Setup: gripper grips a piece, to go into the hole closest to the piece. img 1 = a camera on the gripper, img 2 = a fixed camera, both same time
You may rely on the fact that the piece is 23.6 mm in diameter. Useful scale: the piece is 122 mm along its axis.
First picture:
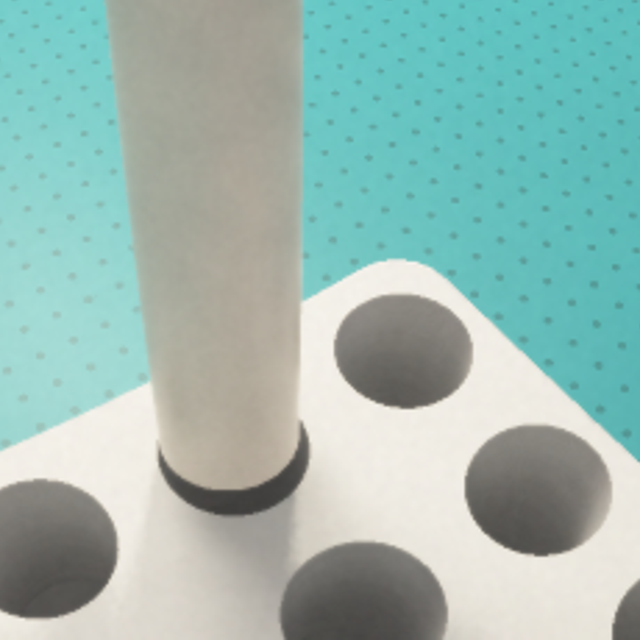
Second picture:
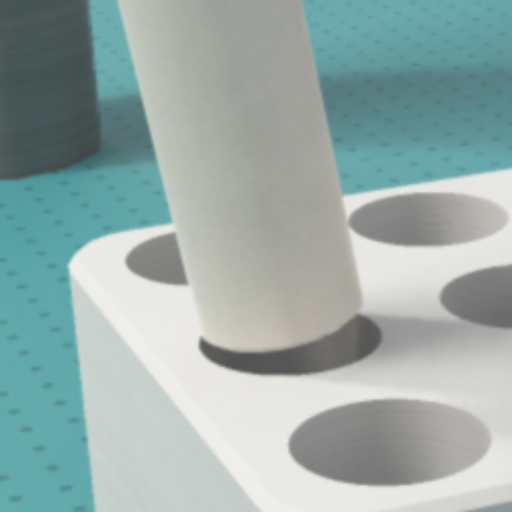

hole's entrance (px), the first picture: (233, 449)
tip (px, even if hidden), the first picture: (229, 437)
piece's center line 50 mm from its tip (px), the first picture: (216, 226)
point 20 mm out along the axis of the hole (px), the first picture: (233, 393)
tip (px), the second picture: (283, 320)
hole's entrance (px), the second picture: (290, 339)
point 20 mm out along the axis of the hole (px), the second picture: (282, 205)
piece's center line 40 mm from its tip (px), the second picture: (220, 45)
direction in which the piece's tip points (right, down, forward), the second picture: [0.18, 0.86, 0.47]
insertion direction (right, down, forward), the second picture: [0.02, 0.88, 0.48]
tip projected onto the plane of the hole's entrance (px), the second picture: (284, 340)
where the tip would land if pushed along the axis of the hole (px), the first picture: (229, 445)
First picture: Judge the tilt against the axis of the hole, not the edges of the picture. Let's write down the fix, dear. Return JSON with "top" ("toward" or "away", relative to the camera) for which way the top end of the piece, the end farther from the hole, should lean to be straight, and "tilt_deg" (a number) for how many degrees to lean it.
{"top": "toward", "tilt_deg": 8.8}
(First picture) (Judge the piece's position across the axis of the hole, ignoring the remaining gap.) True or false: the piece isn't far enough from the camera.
False
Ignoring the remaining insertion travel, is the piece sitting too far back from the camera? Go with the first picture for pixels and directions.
Yes.
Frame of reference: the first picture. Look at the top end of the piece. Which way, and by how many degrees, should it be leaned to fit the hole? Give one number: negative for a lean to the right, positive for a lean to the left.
-1.6°
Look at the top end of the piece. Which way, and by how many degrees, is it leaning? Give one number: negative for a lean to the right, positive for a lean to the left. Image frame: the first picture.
+1.6°
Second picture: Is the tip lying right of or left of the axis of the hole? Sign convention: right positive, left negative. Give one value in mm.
-0.8
